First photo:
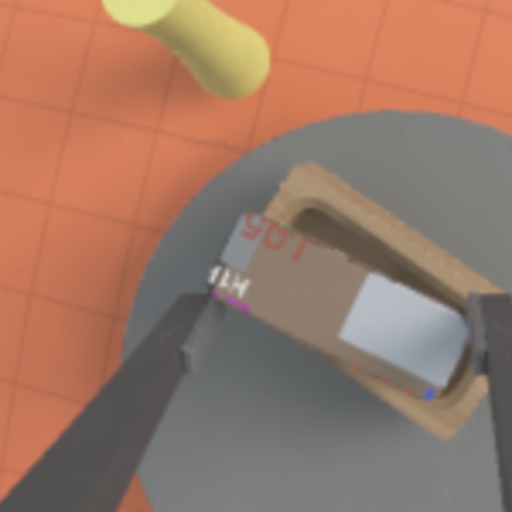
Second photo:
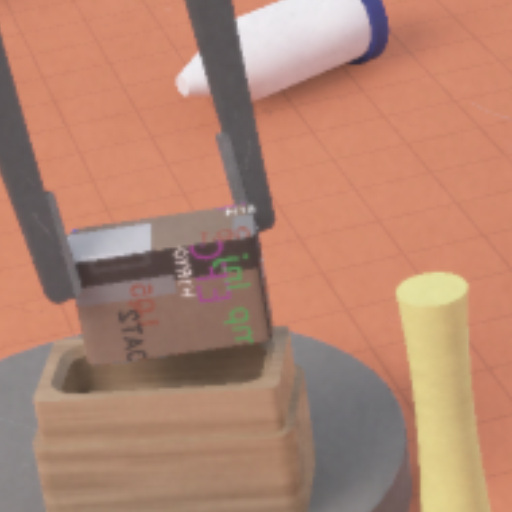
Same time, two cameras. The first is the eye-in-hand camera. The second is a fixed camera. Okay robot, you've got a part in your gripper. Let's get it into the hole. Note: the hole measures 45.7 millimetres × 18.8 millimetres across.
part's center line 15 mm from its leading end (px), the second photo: [169, 280]
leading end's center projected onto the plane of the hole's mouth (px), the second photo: [183, 358]
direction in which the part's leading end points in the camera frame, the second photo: [0.13, 0.87, 0.47]
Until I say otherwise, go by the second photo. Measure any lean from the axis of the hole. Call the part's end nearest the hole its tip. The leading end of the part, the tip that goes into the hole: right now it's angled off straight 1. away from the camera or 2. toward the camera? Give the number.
1
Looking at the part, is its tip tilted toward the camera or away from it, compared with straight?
away
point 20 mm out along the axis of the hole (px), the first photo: [365, 314]
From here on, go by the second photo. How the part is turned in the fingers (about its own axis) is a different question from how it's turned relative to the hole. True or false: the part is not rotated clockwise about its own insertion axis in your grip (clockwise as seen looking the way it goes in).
False
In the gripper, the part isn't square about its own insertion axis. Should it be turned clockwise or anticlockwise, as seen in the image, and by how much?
anticlockwise, 26°
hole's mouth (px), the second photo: [163, 363]
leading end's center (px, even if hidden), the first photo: [346, 300]
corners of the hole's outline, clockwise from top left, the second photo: [71, 348], [267, 336], [258, 378], [56, 390]
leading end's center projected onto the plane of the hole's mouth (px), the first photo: [348, 297]
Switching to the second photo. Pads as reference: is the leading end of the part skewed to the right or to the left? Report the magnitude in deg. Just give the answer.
2° right
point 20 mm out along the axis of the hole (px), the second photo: [150, 284]
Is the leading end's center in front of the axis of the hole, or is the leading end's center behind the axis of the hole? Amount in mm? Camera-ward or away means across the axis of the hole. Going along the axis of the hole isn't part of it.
0.5 mm behind
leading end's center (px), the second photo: [180, 337]
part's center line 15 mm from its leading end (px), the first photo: [342, 303]
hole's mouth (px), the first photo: [372, 305]
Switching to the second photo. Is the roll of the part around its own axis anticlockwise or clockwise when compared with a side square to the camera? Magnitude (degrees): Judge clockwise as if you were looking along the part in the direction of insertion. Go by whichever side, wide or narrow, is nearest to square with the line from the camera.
5° clockwise
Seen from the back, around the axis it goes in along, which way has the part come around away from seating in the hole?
Counterclockwise
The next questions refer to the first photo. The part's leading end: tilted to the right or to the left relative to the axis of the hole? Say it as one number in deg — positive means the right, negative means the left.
-2
